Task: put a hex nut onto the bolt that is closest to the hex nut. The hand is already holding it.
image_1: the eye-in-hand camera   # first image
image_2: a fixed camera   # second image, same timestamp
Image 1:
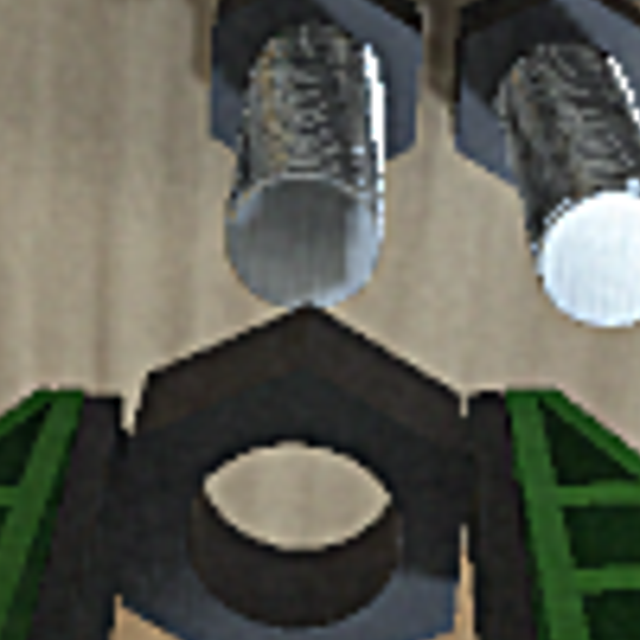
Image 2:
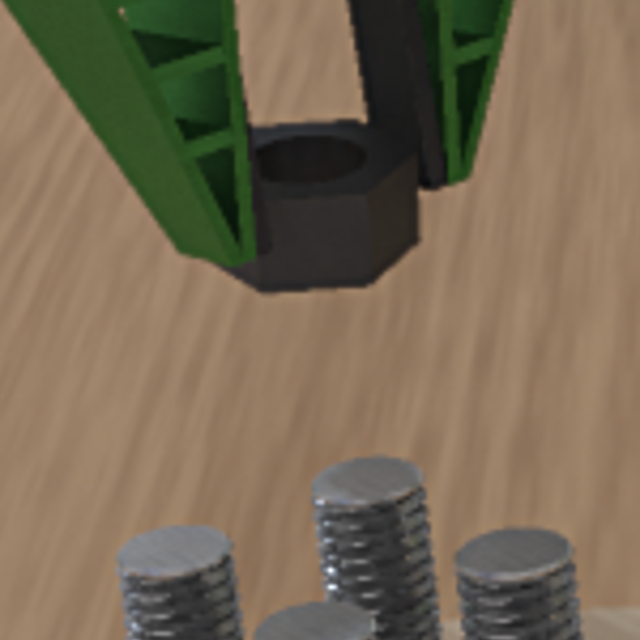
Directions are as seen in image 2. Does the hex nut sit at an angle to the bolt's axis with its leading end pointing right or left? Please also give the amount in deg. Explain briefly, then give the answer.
Leading end at (311, 251)
10 mm back along its center line: (305, 161)
If it were straight, that would be at (299, 158)
The difference has a component of 5.8 px right
At about 10.05 px/mm, that's 5.8 / 10.05 = 0.6 mm
Its rear end leans asin(0.6 / 10) = 3° that way, so its leading end points left
Answer: 3° left

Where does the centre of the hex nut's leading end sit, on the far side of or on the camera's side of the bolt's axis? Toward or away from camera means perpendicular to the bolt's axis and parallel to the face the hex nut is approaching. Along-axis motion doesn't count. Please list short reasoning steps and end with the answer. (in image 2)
Image 2: leading end at (311, 251), bolt at (366, 477)
Image 1: leading end at (299, 463), bolt at (303, 245)
Let g be the gap along the axis, d the offset away from image 2's camera, and s the offset to the right in image 2
s ≈ -2.7 mm
In image 2 it looks 23.3 mm out along the axis: 0.92 g + 0.39 d = 23.3
In image 1 it looks 13.8 mm out along the axis: 0.42 g + 0.79 d - 0.45 s = 13.8
Solving: g = 24.0 mm, d = 3.2 mm
Answer: Far side

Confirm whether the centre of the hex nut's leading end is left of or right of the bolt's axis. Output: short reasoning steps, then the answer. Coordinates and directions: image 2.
Leading end at (311, 251), bolt at (366, 477)
Gap along the axis ≈ 24.0 mm
Pushed straight on, it lands at (339, 469)
Its miss has a component of 26.1 px left
Scale that way ≈ 9.81 px/mm
Offset = 26.1 / 9.81 = 2.7 mm
Answer: Left

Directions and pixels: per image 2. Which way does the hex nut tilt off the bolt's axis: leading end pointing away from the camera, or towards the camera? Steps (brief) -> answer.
If it were straight, the hex nut would be seen about 70° from end-on
It's seen about 65° from end-on
Its rear end leans 70 - 65 = 5° towards the camera, so its leading end points away from the camera
Answer: Away
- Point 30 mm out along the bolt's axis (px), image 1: (288, 457)
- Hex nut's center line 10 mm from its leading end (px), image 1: (293, 538)
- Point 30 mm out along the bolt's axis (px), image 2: (332, 203)
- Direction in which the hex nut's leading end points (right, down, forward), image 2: [0.05, 0.90, 0.42]
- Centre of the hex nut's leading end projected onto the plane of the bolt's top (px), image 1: (309, 294)
